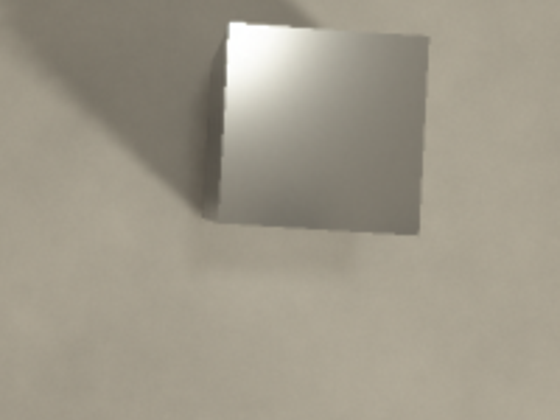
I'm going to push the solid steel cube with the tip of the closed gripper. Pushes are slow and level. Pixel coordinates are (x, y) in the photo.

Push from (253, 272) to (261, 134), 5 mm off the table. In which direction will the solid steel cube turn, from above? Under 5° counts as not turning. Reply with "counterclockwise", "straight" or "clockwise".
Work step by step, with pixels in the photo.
In the photo, it goes mostly up.
The center of mass is at (301, 138). Projected to the push's height, it's at (287, 143).
The push's line passes left of the center of mass.
Pushing up, left of the center of mass, turns it clockwise.
Answer: clockwise
